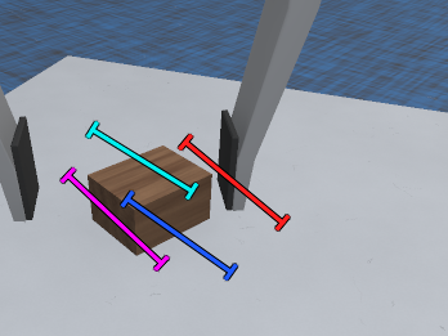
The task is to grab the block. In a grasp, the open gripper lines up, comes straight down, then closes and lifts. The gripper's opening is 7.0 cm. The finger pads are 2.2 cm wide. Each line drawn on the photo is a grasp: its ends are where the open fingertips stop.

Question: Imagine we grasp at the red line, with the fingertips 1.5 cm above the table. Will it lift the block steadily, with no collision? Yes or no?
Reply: No
